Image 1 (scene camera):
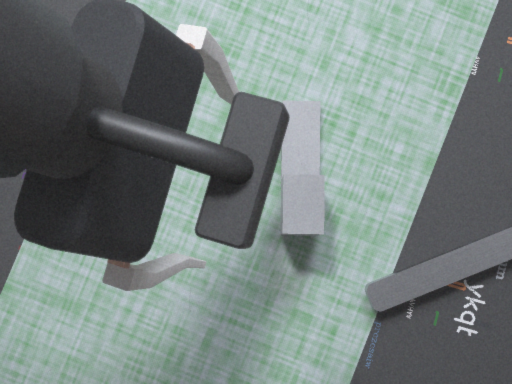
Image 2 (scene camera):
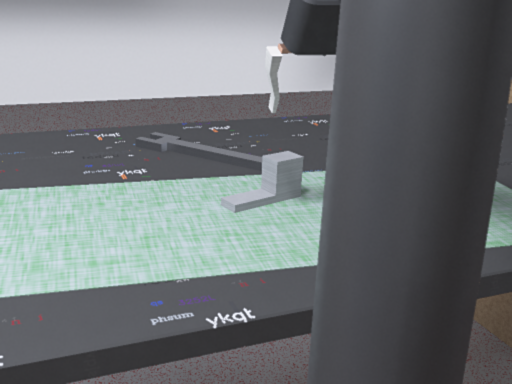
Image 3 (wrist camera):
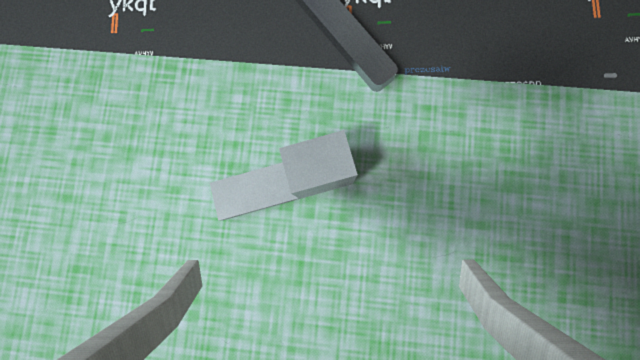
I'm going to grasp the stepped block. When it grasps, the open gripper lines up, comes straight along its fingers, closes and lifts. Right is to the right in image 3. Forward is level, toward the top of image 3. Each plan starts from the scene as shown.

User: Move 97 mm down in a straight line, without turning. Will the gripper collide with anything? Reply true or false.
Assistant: false

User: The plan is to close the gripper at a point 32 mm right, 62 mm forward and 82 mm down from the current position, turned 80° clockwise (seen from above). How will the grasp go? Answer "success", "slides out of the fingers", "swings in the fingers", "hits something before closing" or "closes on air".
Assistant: closes on air

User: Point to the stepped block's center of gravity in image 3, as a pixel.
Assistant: (304, 173)

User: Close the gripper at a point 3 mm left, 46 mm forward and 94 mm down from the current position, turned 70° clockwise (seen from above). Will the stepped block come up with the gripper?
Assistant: Yes

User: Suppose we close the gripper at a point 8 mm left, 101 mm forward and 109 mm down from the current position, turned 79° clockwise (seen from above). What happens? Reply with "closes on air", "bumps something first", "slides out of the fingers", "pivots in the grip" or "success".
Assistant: bumps something first

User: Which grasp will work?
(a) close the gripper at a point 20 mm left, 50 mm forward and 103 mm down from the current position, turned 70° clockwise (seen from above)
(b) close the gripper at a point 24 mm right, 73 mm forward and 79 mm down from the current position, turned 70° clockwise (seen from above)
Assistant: (a)
